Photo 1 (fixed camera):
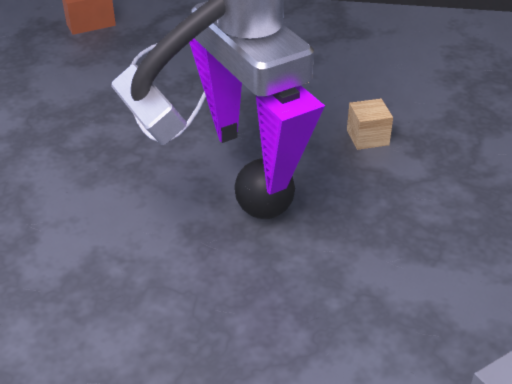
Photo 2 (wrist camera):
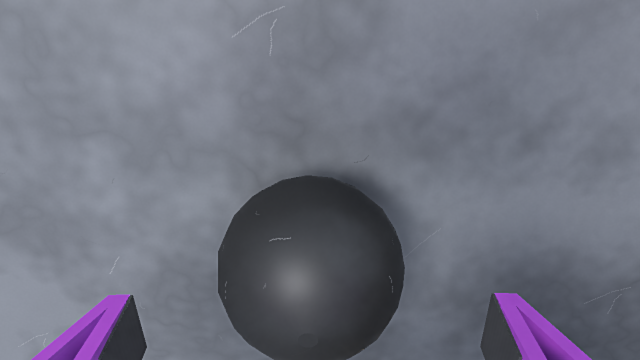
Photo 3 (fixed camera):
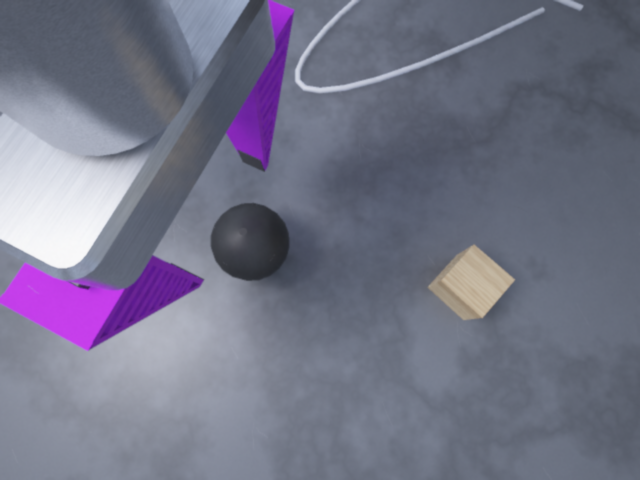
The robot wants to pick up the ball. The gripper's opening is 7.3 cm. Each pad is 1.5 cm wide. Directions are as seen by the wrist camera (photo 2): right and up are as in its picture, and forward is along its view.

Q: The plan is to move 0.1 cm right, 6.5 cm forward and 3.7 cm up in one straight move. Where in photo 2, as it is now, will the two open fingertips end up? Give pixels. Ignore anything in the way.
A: [212, 161] and [422, 159]

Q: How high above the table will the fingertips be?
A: -1.8 cm

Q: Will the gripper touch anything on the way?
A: Yes

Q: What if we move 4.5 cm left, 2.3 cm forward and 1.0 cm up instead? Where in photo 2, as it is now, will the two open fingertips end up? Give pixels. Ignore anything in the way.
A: [1, 256] and [281, 255]

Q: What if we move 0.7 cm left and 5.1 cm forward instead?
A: [177, 274] and [406, 273]

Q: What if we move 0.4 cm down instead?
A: [140, 338] and [485, 337]
